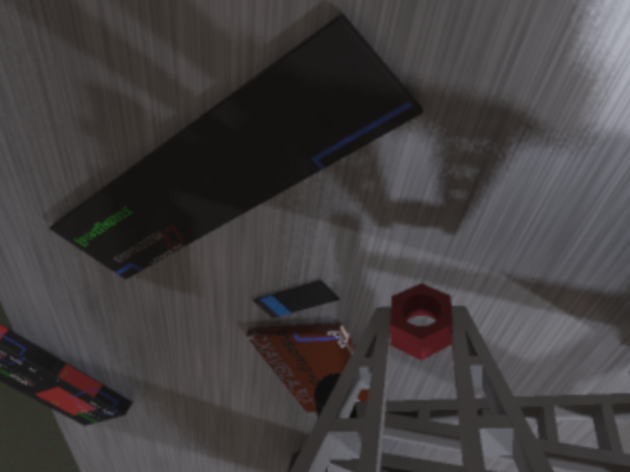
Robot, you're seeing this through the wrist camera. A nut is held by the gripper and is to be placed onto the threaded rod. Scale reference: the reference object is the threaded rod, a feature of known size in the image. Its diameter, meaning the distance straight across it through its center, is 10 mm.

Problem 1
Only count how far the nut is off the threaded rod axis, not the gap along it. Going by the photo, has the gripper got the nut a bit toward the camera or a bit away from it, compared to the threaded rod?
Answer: A bit away from the camera, 12.1 mm.

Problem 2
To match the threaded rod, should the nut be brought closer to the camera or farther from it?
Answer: Closer

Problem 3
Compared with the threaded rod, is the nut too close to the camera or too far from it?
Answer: Too far

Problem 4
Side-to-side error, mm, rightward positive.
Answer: 23.2 mm

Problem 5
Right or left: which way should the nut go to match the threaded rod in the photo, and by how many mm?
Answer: Left, 23.2 mm

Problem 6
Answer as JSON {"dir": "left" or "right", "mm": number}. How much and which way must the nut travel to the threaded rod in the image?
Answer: {"dir": "left", "mm": 23.2}
